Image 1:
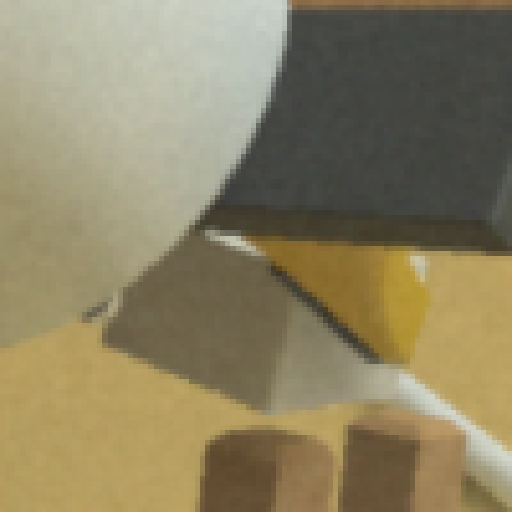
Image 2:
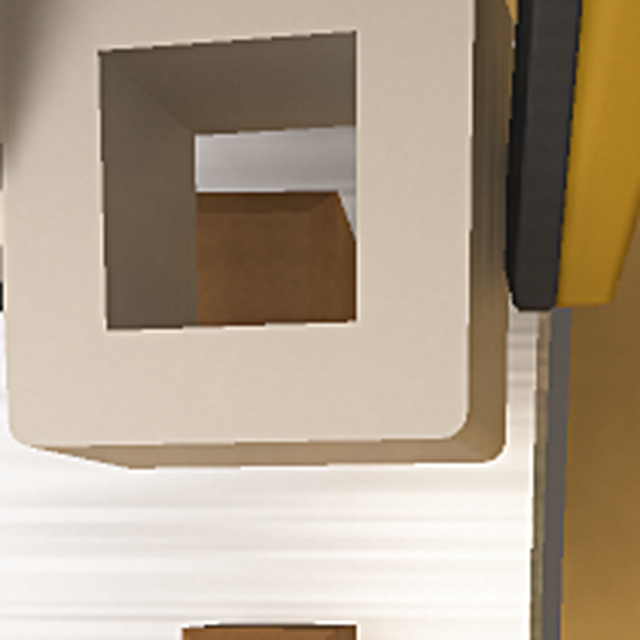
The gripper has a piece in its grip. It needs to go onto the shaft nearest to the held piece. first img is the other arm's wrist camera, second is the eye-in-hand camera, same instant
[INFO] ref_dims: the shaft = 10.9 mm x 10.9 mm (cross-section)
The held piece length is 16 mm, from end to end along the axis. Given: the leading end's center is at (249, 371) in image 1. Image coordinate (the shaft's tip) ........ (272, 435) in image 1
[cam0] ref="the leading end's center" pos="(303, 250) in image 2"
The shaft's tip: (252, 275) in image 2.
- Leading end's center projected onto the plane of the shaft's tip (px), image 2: (315, 271)
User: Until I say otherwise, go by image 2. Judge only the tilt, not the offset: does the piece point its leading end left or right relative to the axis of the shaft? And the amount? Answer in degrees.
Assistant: Right, 8°
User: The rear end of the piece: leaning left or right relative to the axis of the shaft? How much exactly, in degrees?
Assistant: Left, 8°
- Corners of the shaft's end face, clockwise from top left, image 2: (194, 213), (309, 211), (309, 335), (196, 336)
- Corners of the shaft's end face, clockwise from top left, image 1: (225, 431), (266, 426), (318, 439), (278, 445)
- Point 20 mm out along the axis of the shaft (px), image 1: (291, 262)
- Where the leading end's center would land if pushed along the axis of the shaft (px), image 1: (242, 428)
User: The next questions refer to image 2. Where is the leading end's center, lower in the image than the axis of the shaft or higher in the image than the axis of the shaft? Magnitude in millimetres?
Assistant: Higher, 0.1 mm
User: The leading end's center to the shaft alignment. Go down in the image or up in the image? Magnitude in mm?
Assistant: Down, 0.1 mm
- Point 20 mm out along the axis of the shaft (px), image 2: (199, 203)
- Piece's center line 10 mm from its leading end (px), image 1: (267, 288)
